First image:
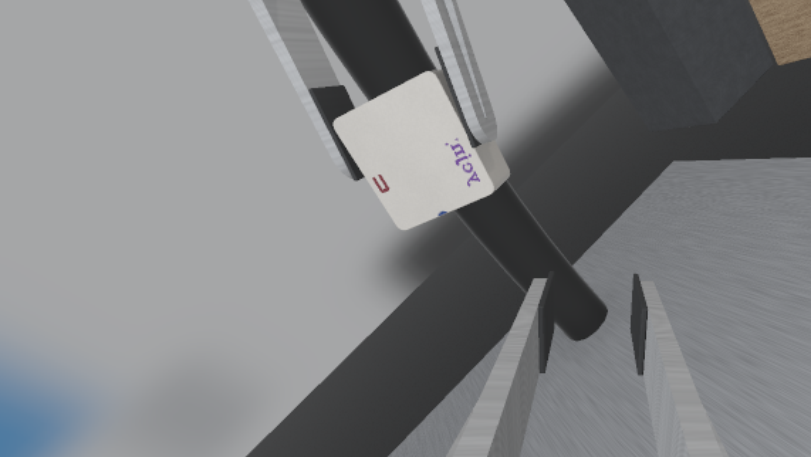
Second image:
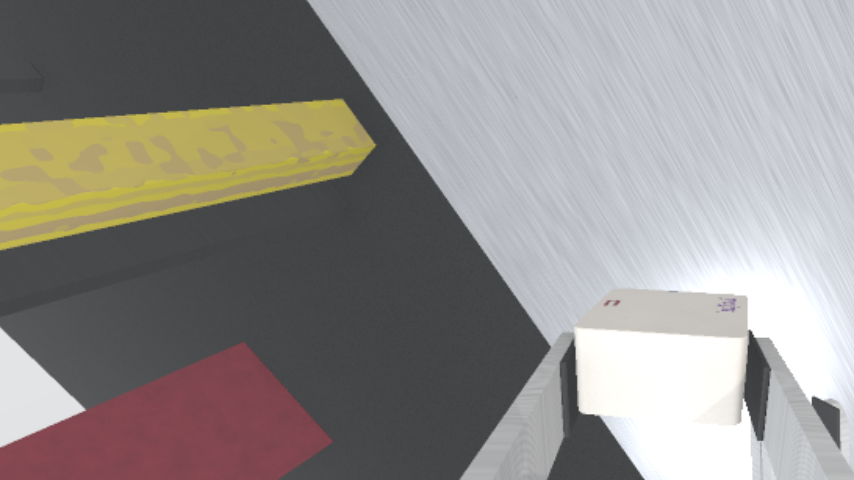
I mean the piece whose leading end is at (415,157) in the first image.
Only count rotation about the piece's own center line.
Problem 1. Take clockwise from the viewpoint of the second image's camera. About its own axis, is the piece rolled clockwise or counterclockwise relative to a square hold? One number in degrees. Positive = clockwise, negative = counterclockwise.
8
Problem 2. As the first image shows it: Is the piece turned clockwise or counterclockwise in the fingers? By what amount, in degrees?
8° counterclockwise
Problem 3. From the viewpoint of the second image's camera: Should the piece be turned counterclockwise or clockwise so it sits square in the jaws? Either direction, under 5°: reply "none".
counterclockwise
